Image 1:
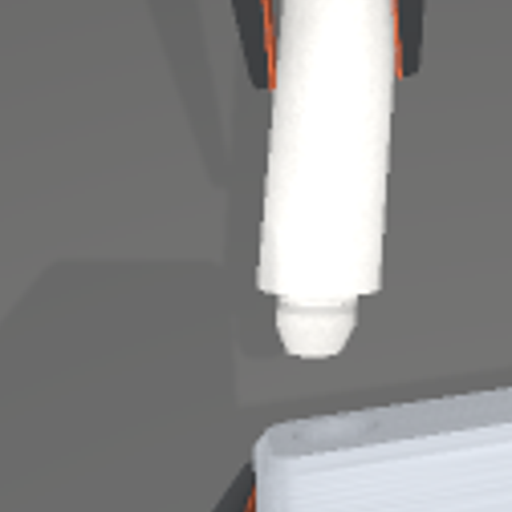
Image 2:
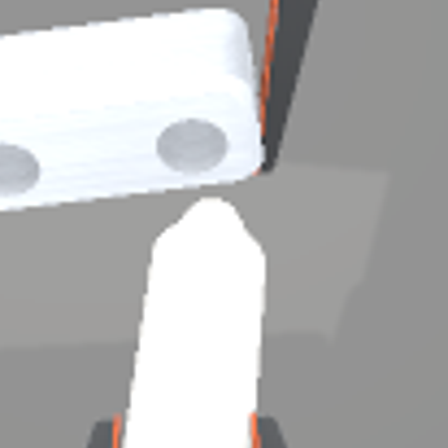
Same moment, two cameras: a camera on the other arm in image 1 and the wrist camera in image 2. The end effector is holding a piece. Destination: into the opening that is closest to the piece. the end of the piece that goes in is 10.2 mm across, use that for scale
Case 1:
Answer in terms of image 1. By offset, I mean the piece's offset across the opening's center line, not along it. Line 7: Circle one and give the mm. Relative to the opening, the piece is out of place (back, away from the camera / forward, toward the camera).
Back, away from the camera, 5.0 mm
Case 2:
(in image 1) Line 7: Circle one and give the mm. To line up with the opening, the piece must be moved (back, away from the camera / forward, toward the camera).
Forward, toward the camera, 5.0 mm
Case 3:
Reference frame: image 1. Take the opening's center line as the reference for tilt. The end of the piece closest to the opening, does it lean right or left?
It leans left.
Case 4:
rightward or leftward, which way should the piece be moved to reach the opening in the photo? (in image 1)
rightward
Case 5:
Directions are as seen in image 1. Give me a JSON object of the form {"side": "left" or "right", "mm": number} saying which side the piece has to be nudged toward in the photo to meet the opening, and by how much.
{"side": "right", "mm": 2.5}
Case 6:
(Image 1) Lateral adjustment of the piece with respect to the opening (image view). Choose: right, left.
Right
